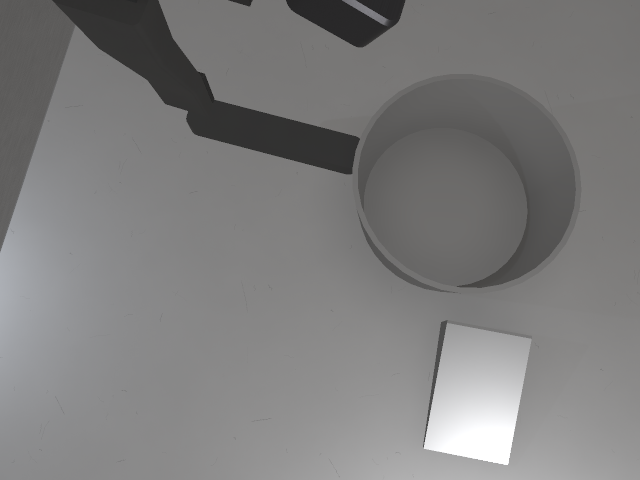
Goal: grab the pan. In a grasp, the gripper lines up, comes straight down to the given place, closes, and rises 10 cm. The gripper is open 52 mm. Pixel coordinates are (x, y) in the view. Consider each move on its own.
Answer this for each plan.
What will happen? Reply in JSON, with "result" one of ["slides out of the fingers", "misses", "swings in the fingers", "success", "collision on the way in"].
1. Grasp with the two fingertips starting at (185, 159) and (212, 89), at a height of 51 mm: {"result": "swings in the fingers"}
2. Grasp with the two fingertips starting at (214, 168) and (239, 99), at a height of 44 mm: {"result": "swings in the fingers"}
